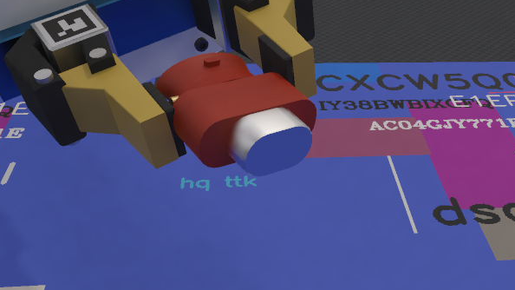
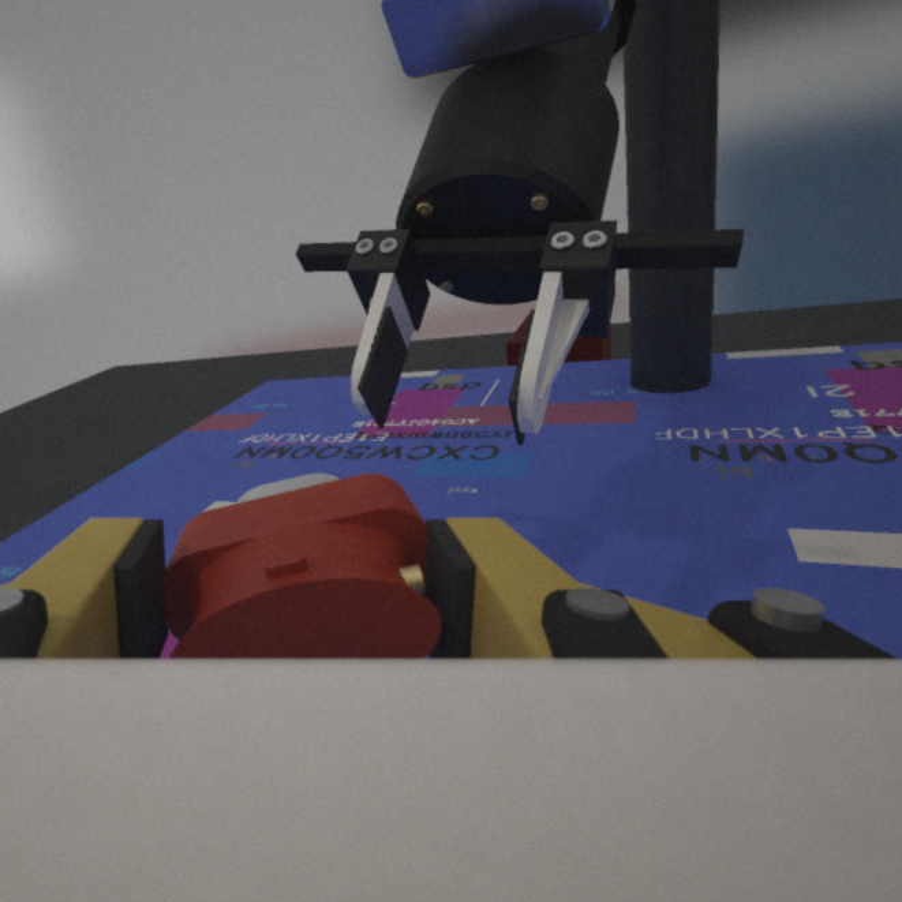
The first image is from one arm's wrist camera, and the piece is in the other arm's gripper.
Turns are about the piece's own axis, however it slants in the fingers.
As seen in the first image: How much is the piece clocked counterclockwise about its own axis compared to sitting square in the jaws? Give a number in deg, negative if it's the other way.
-13.4
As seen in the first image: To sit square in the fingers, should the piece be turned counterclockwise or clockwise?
counterclockwise
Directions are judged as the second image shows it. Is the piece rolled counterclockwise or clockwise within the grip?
counterclockwise
